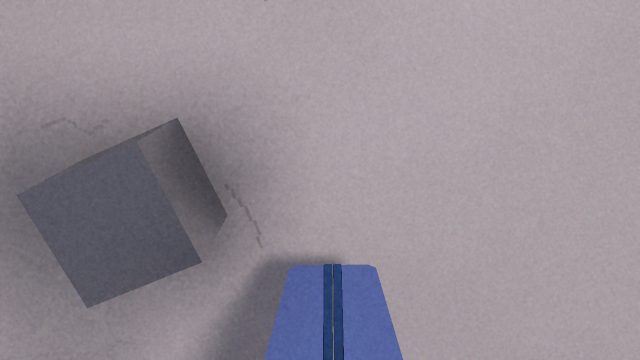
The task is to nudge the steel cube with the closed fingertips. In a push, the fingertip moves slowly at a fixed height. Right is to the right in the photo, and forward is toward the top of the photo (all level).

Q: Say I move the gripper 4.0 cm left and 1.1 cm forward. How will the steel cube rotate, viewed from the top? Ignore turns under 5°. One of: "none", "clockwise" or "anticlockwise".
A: clockwise

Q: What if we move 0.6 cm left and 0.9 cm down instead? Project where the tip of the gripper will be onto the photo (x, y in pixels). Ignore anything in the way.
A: (305, 254)

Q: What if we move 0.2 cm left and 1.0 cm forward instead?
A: (323, 227)

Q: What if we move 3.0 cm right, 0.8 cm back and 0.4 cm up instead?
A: (484, 318)
